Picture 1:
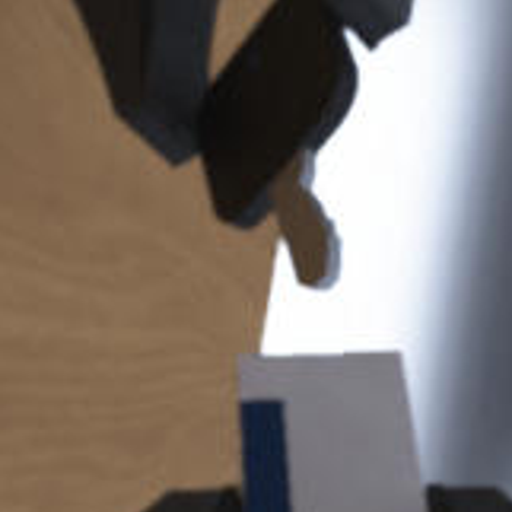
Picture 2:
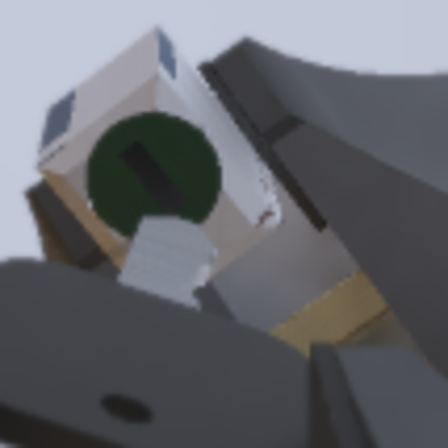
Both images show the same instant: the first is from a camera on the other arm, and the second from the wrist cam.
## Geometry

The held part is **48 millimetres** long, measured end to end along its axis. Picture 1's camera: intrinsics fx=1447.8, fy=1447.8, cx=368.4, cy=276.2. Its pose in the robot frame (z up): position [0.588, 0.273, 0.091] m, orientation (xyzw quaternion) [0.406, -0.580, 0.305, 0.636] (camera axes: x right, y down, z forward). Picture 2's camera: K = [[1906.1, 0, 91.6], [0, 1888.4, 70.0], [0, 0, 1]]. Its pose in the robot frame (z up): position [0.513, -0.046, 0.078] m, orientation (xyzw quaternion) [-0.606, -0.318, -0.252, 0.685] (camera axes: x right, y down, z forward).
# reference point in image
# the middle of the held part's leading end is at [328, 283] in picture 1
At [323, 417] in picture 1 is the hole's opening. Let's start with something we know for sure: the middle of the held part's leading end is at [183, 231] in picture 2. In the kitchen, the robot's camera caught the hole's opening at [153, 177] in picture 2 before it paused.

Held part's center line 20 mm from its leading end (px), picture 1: [294, 172]
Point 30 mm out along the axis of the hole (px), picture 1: [304, 222]
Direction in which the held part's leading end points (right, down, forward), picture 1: [0.23, 0.68, -0.70]
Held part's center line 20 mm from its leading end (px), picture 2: [158, 310]
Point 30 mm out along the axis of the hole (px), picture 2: [154, 265]
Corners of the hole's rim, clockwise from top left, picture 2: [118, 154], [138, 139], [188, 201], [168, 216]
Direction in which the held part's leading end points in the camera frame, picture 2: [0.15, -0.25, 0.96]
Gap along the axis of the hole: 18 mm
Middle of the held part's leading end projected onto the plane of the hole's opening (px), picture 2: [180, 183]
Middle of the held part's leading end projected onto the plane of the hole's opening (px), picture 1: [342, 403]
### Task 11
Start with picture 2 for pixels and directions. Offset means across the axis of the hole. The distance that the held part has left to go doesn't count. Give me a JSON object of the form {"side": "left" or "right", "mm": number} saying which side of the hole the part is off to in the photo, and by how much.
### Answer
{"side": "right", "mm": 3}
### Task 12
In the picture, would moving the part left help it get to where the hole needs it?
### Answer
Yes
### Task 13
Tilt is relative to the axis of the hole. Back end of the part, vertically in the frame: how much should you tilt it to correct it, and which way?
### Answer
3.1°, up
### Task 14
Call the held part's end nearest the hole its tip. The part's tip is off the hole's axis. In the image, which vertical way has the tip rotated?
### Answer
Up
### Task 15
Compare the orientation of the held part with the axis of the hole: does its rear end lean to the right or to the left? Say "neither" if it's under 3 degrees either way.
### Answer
Left
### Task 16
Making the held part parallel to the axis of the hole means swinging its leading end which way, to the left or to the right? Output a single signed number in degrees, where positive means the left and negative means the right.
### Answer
7.1
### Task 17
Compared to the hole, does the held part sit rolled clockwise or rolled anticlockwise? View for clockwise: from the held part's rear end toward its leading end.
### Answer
Anticlockwise
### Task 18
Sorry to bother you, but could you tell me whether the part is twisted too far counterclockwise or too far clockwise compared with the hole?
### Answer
Counterclockwise
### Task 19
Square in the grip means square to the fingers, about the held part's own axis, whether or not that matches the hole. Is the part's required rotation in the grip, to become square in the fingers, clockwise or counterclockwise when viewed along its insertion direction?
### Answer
Counterclockwise
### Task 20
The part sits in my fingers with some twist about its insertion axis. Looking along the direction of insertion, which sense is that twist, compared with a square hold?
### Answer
Clockwise
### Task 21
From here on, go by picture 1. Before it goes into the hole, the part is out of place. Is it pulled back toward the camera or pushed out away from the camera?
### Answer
Pulled back
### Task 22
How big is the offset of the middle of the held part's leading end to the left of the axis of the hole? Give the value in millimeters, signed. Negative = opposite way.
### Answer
-2
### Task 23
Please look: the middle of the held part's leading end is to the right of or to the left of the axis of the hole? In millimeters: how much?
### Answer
2 mm right
